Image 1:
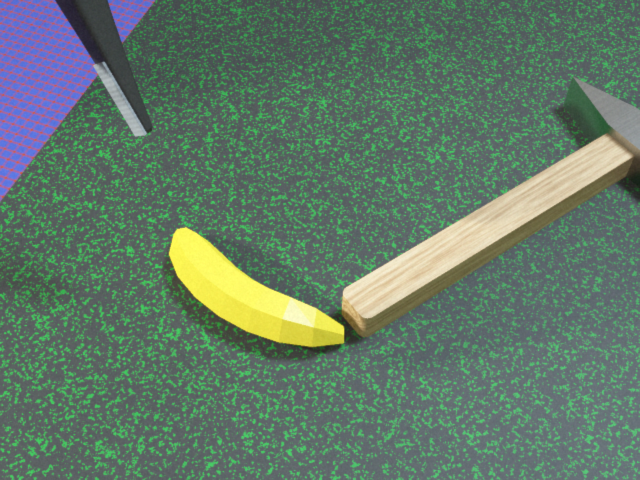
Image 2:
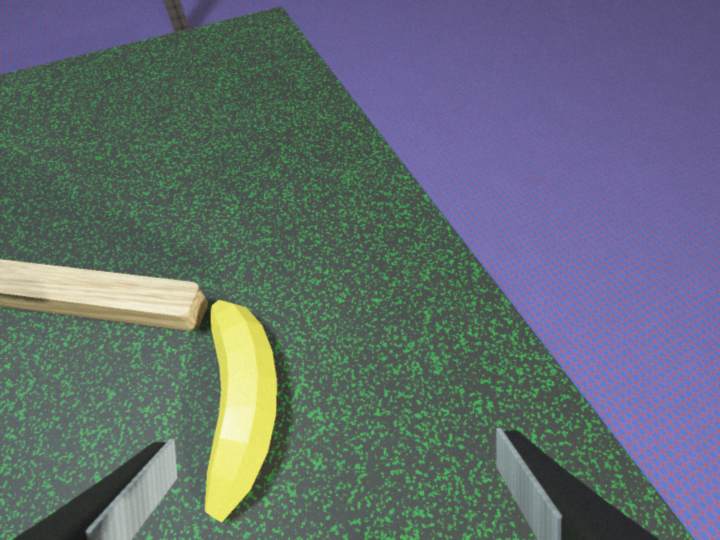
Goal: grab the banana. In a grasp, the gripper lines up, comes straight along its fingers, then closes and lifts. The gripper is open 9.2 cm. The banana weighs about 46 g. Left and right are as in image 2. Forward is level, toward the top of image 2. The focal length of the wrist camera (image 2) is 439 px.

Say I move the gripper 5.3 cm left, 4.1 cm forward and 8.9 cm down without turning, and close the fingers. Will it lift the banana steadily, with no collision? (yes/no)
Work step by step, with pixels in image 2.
Open fingertips: (157, 410) and (337, 404)
Their height above the table: 1.3 cm
Way in: clear.
The fingers overlap it by 2.0 cm from their tips.
Width at the pads: 2.8 cm
Once gripped, the pads press on it head-on.
Weight: about 46 g
Center of mass: (241, 387)
The pads can hold that.
Answer: yes

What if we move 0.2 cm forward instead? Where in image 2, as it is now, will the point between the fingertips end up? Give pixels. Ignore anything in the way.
(336, 444)

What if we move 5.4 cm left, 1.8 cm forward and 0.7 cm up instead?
(157, 385)
